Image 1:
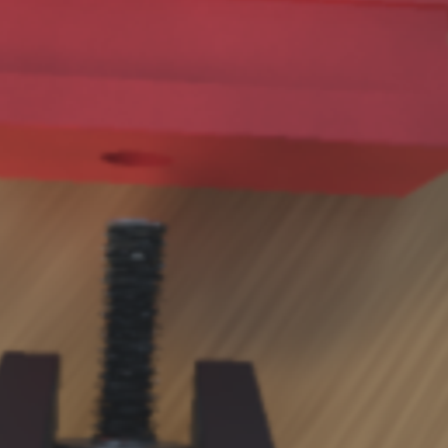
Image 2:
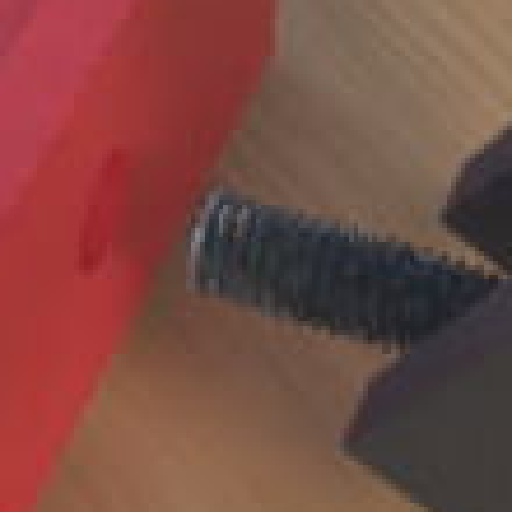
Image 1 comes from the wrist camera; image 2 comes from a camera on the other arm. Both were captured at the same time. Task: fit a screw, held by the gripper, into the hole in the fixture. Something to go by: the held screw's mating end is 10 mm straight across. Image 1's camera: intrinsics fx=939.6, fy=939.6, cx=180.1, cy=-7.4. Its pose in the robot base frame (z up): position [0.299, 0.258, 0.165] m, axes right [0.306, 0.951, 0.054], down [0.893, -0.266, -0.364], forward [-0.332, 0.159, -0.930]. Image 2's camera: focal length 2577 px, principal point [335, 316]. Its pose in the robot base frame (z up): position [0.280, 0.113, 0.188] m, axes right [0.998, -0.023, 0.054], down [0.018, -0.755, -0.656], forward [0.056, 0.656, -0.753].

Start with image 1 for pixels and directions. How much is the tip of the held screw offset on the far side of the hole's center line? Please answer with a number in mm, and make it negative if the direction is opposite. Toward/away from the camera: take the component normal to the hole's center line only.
0.3
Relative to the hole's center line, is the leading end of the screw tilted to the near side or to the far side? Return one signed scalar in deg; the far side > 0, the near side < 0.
0
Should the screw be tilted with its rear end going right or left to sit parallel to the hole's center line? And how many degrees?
0°
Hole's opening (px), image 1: [137, 159]
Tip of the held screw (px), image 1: [136, 223]
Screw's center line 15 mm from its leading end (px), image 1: [130, 330]
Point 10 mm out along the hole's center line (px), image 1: [133, 227]
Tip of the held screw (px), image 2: [205, 239]
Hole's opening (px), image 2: [103, 211]
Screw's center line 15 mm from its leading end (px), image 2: [367, 288]
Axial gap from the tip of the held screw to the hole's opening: 9.4 mm
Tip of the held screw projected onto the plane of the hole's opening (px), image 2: [105, 210]
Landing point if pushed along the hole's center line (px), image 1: [139, 160]
